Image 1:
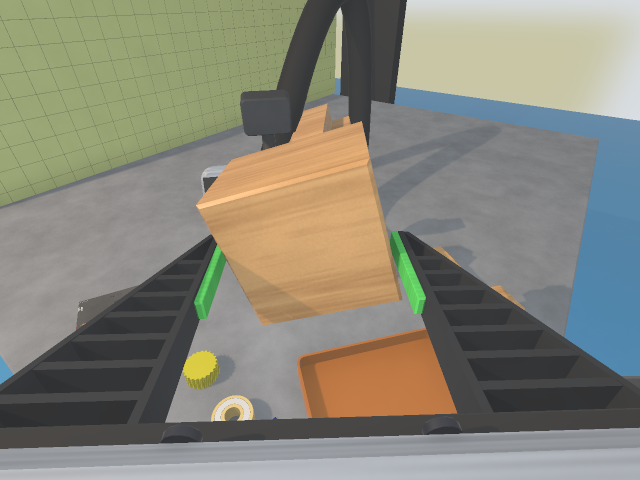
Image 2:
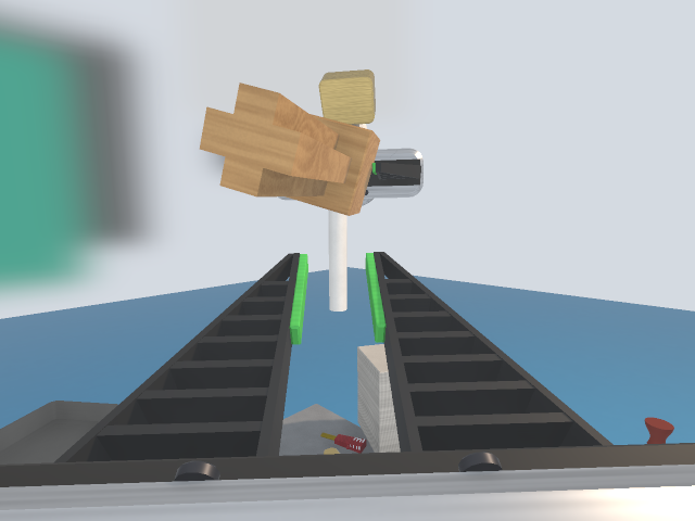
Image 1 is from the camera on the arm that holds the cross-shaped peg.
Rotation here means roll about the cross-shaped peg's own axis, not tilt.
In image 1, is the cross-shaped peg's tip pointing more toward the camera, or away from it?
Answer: Away
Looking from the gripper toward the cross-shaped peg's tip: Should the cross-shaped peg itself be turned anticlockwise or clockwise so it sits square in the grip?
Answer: Clockwise
